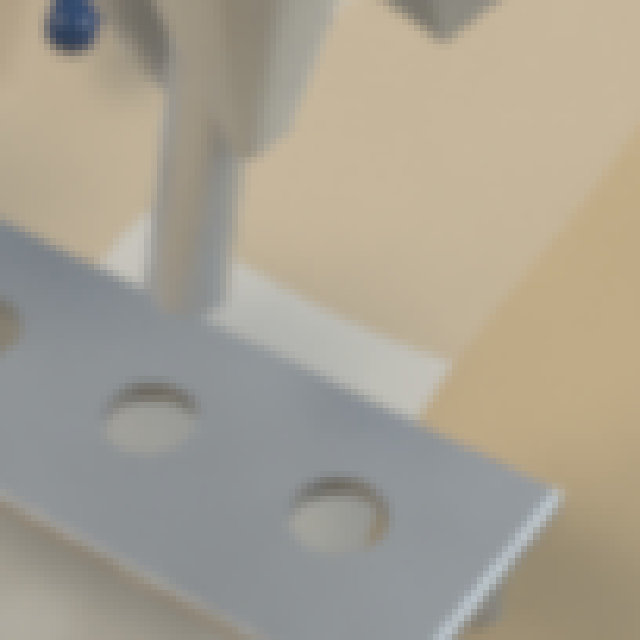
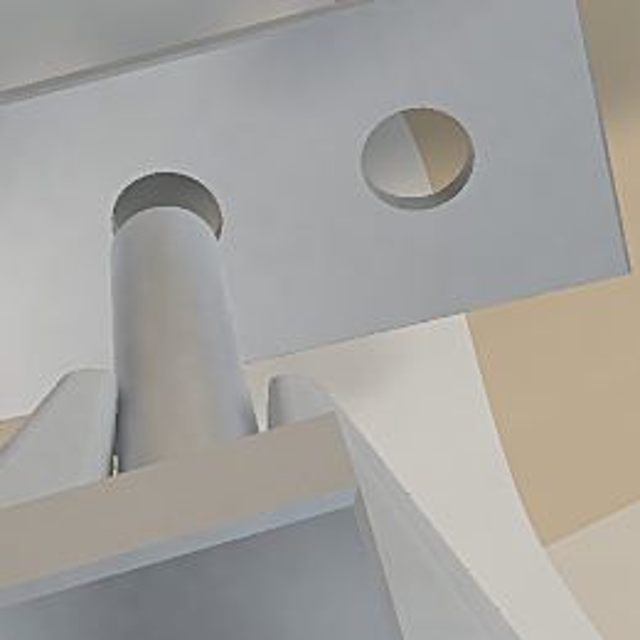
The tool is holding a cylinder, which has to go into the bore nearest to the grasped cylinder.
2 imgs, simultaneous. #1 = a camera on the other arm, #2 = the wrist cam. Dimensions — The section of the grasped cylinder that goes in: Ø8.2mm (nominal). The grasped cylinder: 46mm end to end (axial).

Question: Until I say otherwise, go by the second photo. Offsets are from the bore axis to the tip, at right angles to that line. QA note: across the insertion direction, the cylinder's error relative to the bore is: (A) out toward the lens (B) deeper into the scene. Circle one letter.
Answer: A
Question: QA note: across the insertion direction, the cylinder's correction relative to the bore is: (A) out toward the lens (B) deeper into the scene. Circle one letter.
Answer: B
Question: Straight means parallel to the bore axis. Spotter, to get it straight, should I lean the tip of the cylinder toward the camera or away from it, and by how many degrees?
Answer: Toward the camera, 5°
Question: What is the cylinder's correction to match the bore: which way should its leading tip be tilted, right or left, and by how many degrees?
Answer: Right, 5 degrees
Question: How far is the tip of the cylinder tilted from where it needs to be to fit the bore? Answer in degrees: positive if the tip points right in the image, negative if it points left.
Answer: -5°
